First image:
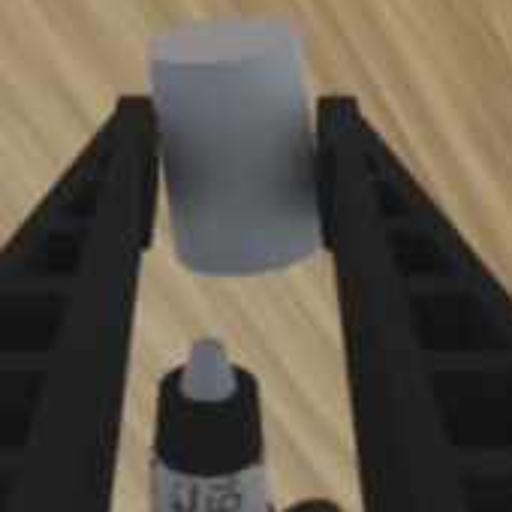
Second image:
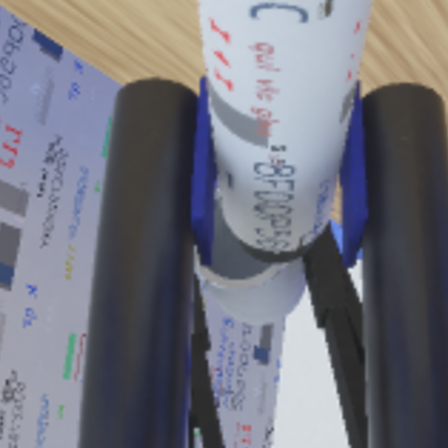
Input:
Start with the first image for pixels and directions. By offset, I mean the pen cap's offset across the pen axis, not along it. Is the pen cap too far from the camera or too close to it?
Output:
Too far from the camera, by 5.5 mm.
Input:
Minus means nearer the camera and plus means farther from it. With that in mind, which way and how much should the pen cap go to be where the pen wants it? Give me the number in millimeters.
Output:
-5.5 mm
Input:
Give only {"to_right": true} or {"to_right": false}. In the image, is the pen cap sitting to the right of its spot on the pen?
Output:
{"to_right": true}
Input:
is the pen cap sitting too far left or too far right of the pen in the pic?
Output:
too far right
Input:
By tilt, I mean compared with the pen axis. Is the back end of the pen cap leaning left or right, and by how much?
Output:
Left, 7°
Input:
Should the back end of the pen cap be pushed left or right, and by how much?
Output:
Right, 7°
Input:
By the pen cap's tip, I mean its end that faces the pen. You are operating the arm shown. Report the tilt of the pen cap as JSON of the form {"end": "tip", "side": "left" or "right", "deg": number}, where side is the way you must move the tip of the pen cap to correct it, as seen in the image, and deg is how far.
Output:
{"end": "tip", "side": "left", "deg": 7}
